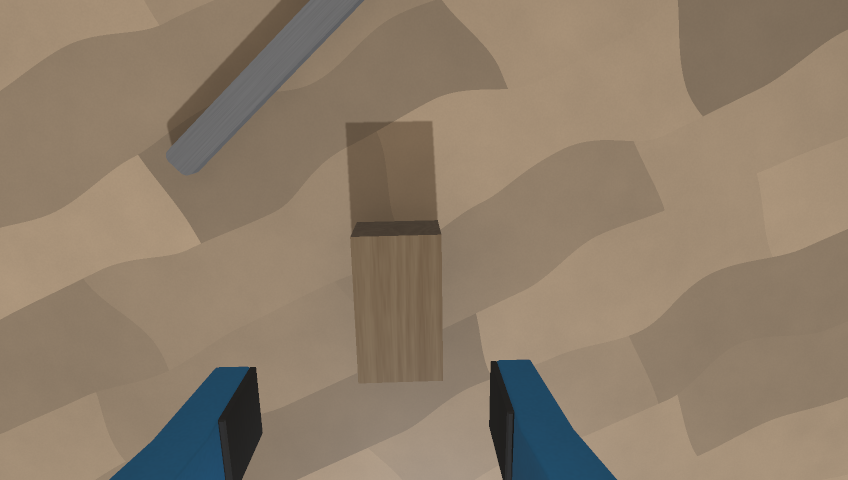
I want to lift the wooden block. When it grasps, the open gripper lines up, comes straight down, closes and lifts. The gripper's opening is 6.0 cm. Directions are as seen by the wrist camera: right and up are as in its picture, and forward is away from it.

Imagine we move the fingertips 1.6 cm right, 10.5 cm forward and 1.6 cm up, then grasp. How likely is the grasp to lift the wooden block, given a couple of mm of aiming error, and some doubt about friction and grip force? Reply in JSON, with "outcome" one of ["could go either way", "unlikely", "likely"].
{"outcome": "unlikely"}
